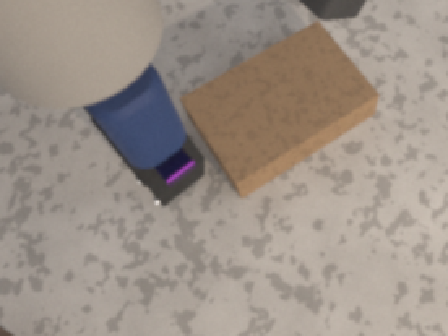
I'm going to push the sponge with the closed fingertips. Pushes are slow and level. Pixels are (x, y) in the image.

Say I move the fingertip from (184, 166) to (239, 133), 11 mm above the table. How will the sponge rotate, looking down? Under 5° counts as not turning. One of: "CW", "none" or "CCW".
none
